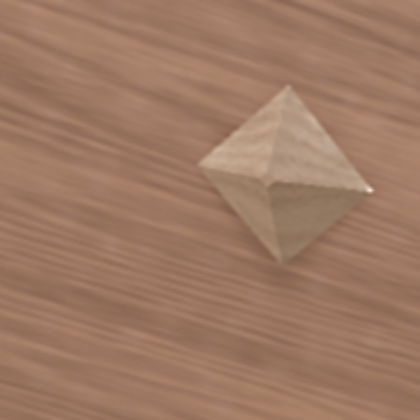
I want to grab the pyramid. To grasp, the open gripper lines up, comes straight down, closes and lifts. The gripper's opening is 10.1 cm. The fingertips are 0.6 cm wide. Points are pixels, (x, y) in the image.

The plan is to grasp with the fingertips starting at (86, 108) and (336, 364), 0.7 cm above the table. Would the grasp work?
No.
